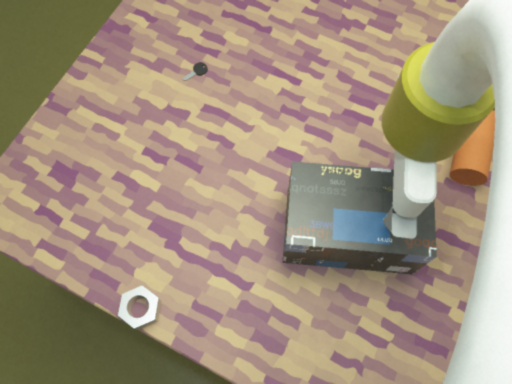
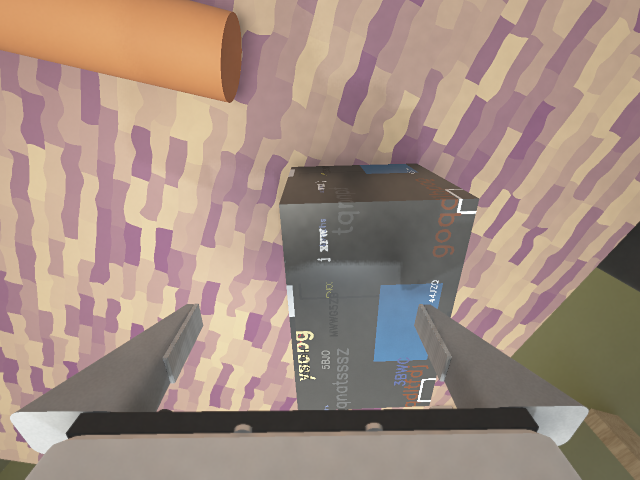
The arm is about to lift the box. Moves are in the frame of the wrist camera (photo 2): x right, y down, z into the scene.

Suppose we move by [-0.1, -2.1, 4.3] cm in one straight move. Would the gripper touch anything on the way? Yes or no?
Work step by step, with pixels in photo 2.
Path of the gripper's tip: [310, 314] to [310, 261]
Height above the table: 10.0 cm to 5.2 cm
After 1.9 cm, a finger hits the box at [402, 299].
Answer: Yes
